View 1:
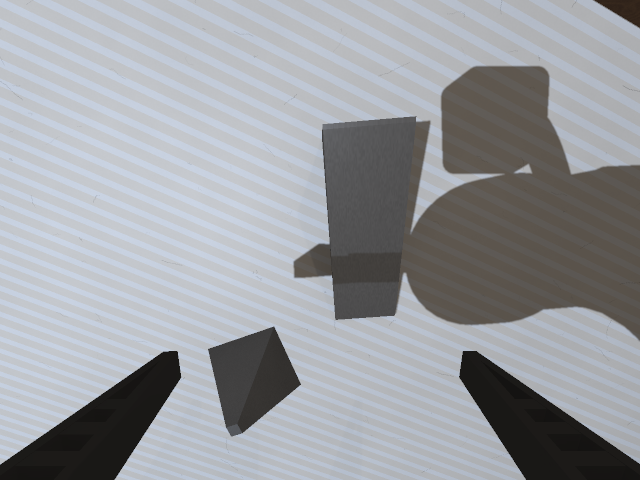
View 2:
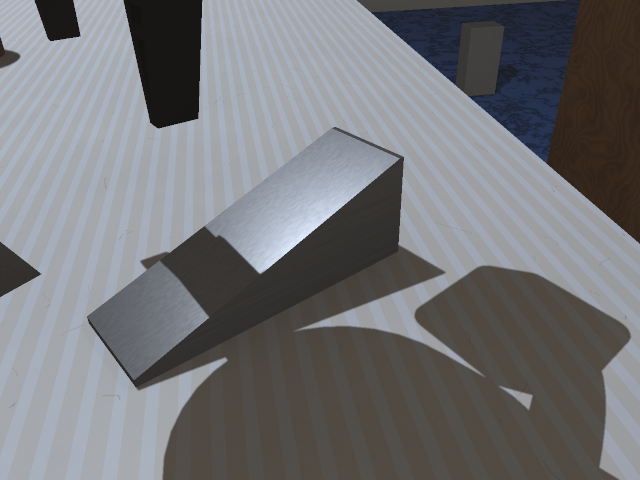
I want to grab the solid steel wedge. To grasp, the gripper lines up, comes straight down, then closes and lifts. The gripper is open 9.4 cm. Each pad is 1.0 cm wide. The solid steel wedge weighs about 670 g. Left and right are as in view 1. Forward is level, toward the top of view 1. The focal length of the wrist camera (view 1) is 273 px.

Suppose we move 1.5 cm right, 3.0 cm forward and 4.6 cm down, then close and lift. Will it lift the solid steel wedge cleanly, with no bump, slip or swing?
No

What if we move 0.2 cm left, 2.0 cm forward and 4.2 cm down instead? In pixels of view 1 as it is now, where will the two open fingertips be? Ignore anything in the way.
(214, 265) and (416, 265)

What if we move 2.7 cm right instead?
(260, 363) and (542, 363)

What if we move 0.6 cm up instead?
(170, 377) and (469, 377)
